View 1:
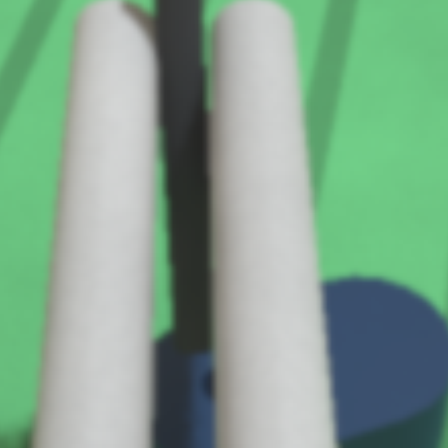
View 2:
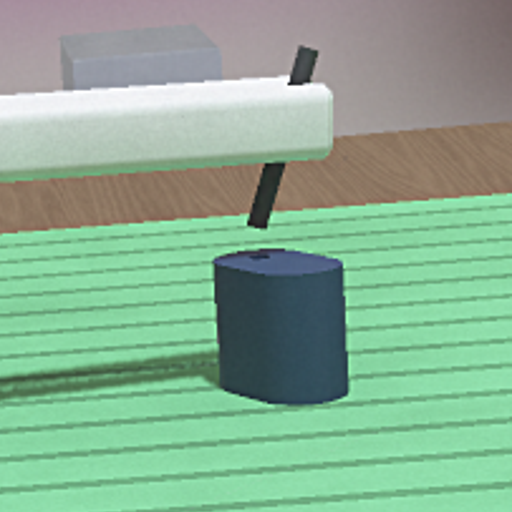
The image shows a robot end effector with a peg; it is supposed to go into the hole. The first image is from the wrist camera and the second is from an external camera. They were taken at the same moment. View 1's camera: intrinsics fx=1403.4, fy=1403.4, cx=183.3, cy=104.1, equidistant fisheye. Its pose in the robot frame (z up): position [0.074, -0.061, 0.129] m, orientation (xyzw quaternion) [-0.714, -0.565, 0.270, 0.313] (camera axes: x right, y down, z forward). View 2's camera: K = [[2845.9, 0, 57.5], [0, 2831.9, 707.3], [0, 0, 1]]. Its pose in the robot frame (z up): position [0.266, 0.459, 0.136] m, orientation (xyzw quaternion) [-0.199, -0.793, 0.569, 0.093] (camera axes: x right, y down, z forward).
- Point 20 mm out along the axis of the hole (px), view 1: (222, 235)
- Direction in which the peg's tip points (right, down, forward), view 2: [-0.27, 0.93, 0.23]
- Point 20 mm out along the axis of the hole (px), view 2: (254, 157)
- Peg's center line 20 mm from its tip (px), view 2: (284, 130)
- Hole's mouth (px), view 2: (259, 257)
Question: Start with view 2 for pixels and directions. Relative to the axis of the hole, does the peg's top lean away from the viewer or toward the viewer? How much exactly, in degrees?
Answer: 7 degrees away
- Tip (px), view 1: (195, 343)
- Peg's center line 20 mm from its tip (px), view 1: (185, 135)
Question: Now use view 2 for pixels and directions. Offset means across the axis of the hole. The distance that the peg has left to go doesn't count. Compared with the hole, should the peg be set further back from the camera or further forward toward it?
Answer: Further forward
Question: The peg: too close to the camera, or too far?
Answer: Too far
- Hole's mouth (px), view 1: (225, 384)
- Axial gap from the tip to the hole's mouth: 6 mm
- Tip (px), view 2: (256, 227)
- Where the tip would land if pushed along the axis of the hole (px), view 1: (197, 381)
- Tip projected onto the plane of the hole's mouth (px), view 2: (257, 254)
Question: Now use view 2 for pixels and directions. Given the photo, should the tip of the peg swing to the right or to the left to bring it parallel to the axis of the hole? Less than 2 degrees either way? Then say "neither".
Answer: Right
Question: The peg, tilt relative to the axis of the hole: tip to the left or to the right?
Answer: Left
